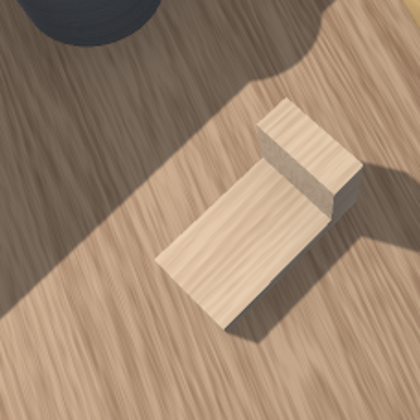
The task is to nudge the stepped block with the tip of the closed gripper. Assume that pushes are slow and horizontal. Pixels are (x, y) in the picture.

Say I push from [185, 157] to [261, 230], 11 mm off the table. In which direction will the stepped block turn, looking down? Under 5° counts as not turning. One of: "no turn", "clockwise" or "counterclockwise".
counterclockwise
